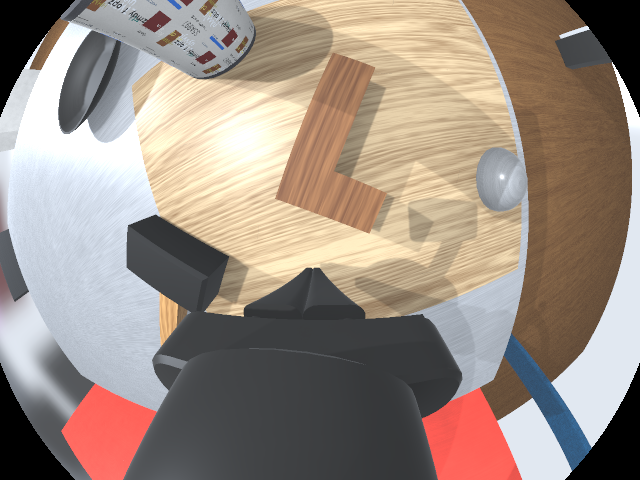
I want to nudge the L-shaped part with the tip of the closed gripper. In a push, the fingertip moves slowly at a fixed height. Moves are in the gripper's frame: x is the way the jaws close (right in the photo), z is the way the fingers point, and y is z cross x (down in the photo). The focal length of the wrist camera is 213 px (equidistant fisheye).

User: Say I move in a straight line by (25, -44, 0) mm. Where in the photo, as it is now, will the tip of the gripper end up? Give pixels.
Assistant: (352, 205)

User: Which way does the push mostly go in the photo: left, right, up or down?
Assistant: up

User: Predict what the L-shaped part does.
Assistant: It slides, and turns counterclockwise by about 10° (seen from above).

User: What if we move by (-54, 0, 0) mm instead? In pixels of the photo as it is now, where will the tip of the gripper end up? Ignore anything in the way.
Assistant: (236, 271)

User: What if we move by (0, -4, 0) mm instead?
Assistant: (312, 267)

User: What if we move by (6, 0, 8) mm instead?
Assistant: (323, 267)

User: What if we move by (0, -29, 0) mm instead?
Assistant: (311, 231)

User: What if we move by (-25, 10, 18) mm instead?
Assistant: (282, 273)

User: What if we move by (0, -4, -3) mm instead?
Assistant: (312, 270)
